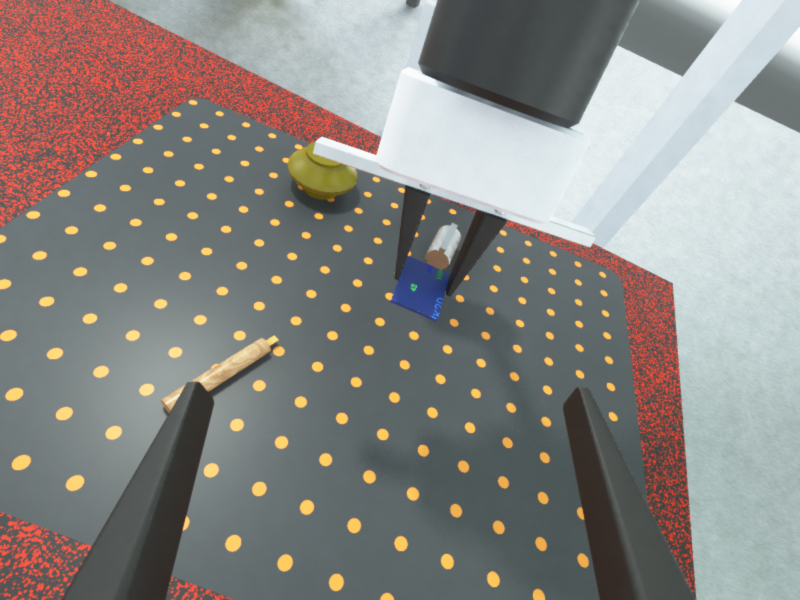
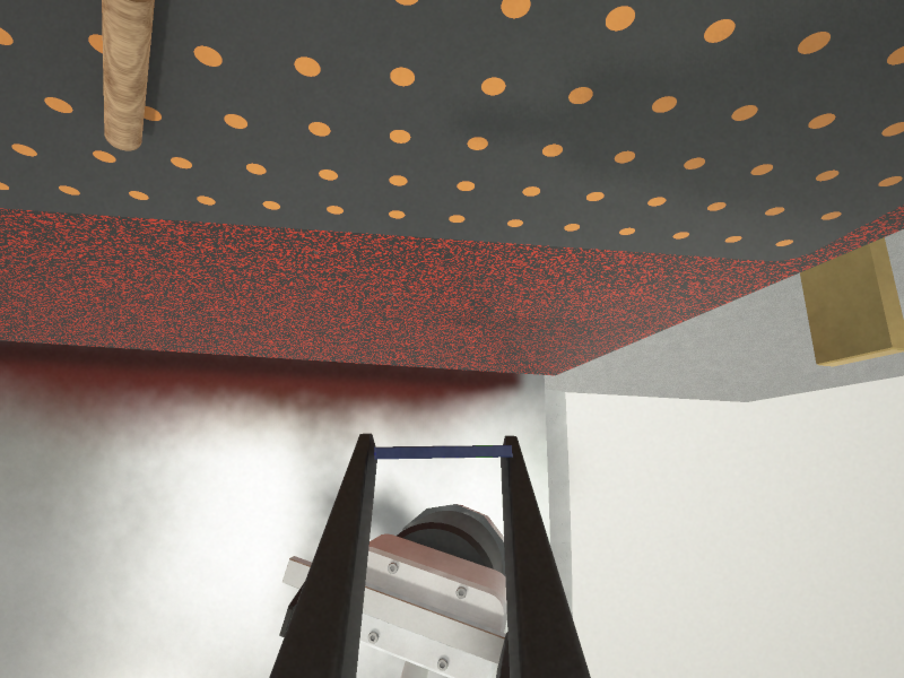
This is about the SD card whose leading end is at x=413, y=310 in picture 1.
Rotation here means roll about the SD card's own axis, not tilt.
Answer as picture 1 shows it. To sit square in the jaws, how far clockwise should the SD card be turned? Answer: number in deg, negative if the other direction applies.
-1.7
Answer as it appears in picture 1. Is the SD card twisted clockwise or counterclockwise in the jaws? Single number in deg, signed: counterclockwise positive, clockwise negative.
-1.7
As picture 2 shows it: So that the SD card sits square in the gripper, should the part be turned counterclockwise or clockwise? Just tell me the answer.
Clockwise
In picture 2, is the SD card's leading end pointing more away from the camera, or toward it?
Away
